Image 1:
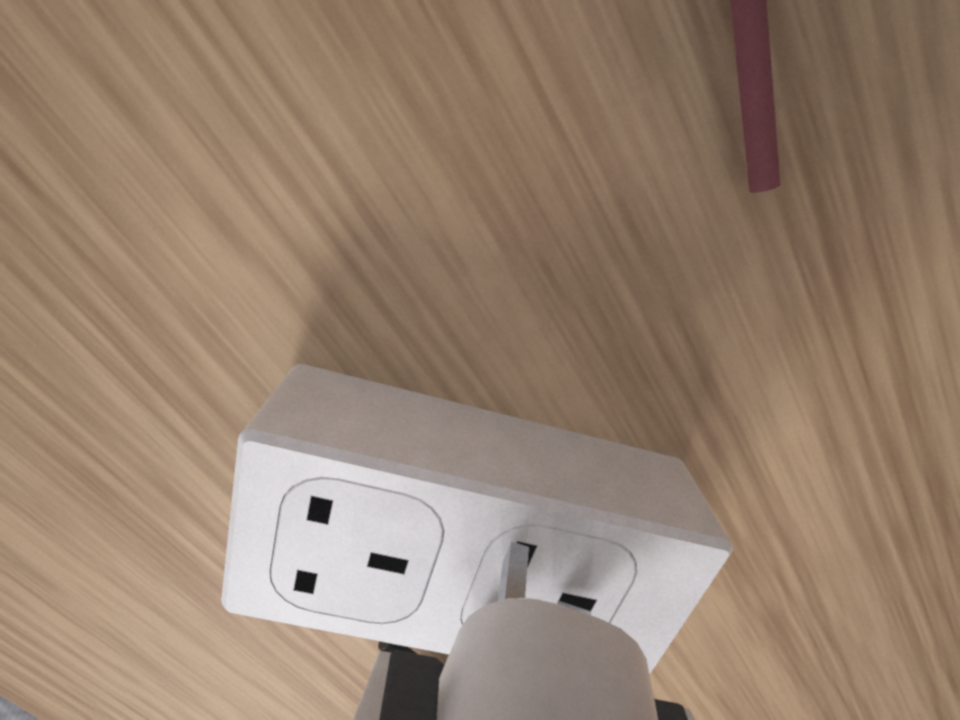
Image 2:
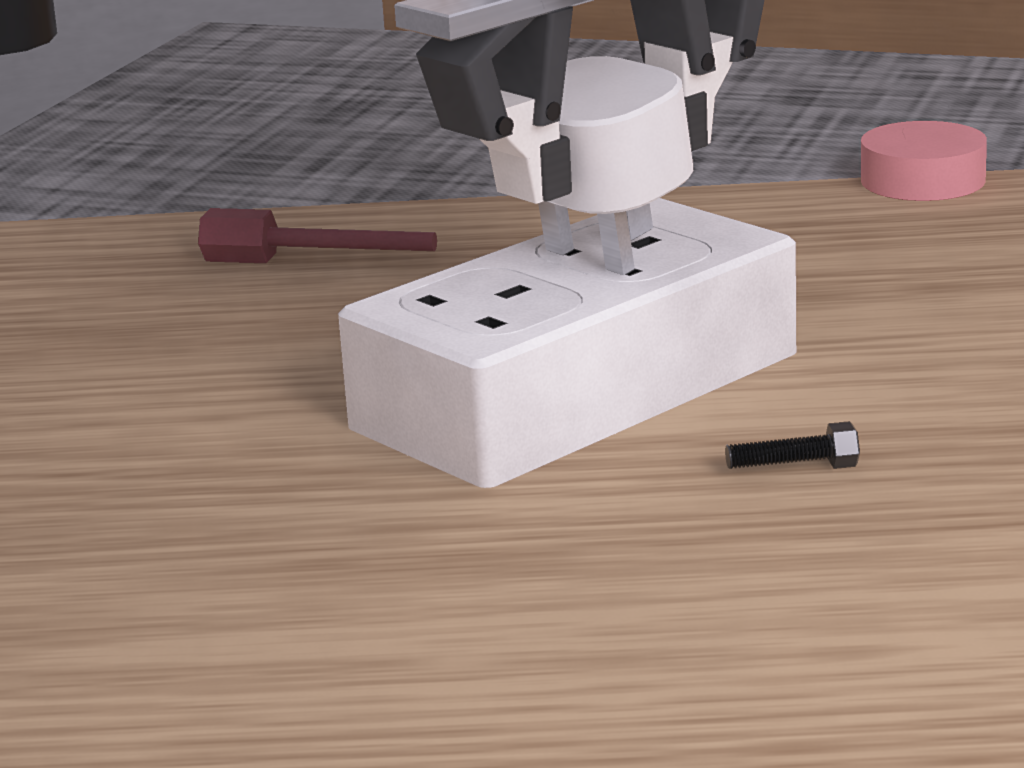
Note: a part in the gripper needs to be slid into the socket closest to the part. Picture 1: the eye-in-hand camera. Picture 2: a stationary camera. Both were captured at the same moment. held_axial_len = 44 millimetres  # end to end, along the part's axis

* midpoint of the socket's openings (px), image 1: (546, 596)
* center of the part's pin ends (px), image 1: (540, 600)
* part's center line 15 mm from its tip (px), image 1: (538, 660)
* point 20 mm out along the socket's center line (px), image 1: (558, 682)
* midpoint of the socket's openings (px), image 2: (623, 250)
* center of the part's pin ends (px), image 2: (616, 245)
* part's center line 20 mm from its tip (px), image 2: (605, 174)
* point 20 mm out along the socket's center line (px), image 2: (620, 175)
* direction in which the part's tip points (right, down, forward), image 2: [0.16, 0.86, 0.48]
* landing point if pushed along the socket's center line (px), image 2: (616, 251)
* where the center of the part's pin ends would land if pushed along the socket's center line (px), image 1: (539, 593)
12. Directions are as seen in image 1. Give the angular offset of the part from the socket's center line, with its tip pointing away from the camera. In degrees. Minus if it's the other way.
3
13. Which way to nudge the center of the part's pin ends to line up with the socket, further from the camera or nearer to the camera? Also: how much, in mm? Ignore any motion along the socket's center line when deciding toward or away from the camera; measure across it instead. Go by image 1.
1.1 mm further
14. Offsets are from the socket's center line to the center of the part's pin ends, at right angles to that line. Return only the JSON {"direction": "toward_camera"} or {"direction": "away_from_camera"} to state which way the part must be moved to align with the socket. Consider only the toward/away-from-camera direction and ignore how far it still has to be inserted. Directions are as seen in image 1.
{"direction": "away_from_camera"}
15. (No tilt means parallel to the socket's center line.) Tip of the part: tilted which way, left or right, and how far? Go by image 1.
7° to the right
